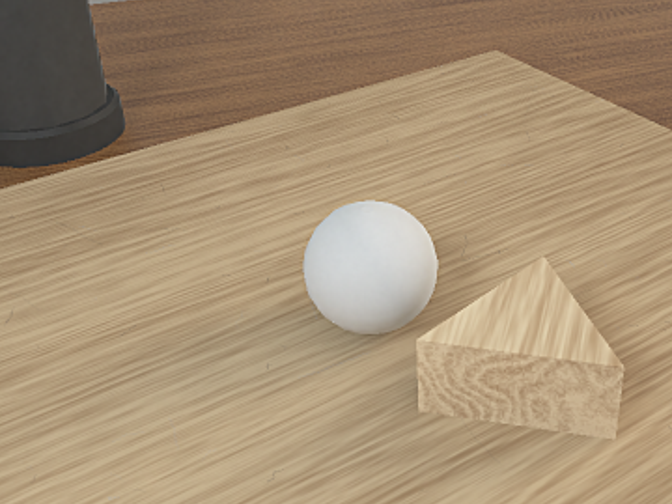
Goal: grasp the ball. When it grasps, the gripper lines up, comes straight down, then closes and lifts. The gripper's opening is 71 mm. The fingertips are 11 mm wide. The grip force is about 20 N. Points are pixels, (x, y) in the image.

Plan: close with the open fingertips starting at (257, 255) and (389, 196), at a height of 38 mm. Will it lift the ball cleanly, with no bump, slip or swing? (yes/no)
no
